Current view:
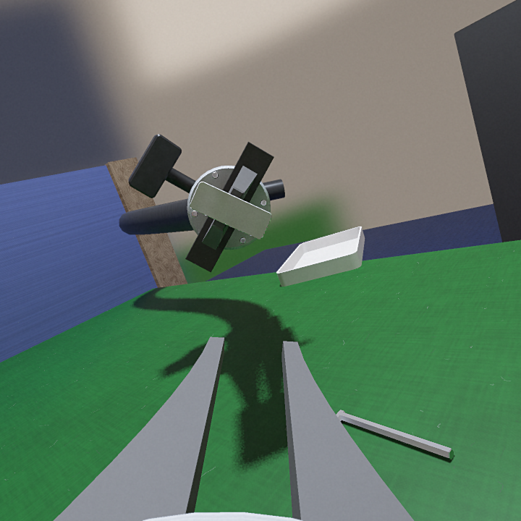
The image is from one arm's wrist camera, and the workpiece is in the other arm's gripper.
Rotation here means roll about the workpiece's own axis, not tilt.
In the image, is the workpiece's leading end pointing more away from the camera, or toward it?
Toward
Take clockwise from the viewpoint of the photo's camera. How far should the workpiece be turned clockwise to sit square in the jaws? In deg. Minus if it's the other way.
4
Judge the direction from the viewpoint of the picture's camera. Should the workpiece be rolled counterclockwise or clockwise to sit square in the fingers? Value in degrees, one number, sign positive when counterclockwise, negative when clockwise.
-4
